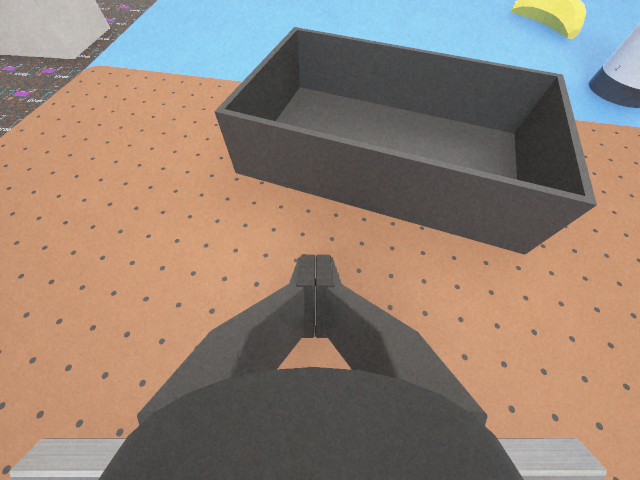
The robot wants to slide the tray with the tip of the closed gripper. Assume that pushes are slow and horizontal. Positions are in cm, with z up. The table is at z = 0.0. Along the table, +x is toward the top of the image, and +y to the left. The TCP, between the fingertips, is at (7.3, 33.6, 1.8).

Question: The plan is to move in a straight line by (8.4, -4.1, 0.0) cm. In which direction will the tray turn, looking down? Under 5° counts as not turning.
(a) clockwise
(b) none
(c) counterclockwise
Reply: b

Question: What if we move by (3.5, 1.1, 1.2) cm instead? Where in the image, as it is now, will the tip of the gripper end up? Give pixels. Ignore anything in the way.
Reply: (295, 204)

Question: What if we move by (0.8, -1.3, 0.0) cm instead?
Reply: (341, 262)

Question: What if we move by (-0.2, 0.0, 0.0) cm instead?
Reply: (315, 280)

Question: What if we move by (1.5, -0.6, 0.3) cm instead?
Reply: (328, 246)
